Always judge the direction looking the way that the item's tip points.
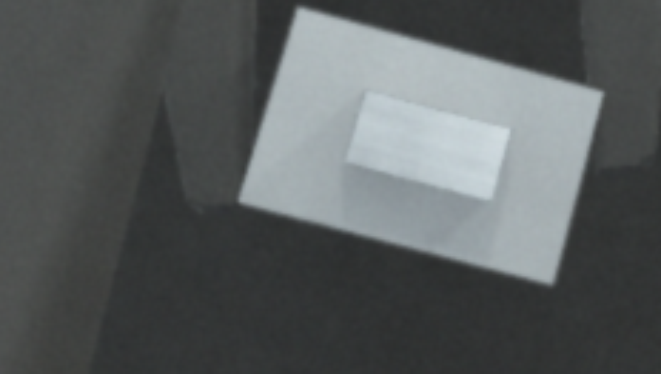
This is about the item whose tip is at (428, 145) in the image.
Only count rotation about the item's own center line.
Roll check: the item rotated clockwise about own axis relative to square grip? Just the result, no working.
no

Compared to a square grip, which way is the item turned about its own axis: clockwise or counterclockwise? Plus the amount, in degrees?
20 degrees counterclockwise

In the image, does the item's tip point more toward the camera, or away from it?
toward
